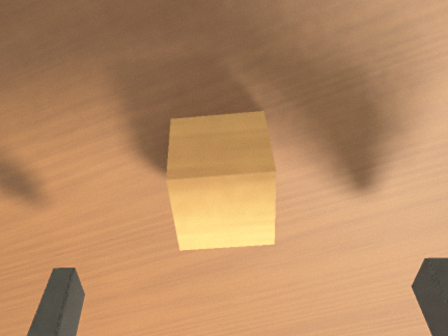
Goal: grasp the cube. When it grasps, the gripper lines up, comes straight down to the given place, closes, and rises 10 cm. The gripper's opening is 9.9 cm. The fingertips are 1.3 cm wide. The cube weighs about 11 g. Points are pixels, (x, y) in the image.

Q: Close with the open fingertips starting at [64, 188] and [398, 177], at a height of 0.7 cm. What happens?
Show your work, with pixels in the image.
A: Way in: clear.
The fingers overlap it by 1.9 cm from their tips.
Width at the pads: 2.6 cm
Once gripped, the pads press on it head-on.
Weight: about 11 g
Center of mass: [221, 180], 0.7 cm horizontally from the middle of where it's gripped
The pads can hold that.
Answer: It's held firmly, and lifts cleanly.
